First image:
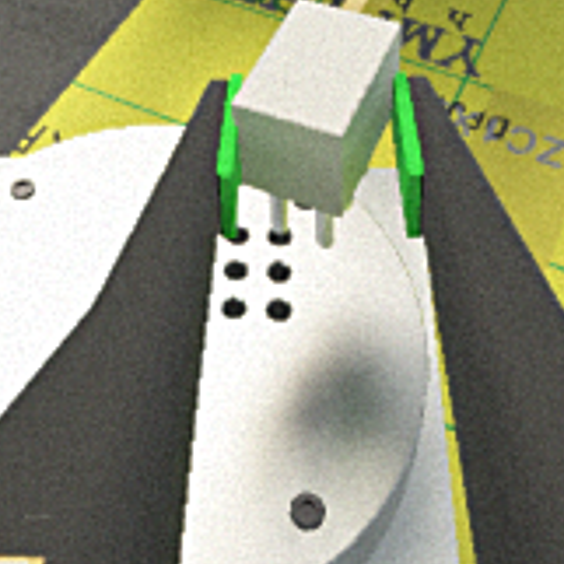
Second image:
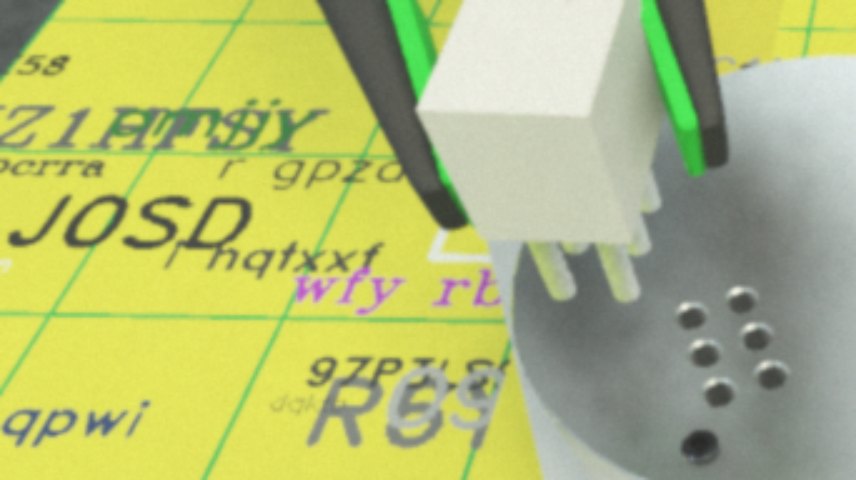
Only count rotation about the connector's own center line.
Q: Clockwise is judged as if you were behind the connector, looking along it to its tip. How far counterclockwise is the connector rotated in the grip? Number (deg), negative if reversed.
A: -23

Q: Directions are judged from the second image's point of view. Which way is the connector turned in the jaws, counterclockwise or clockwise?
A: Clockwise
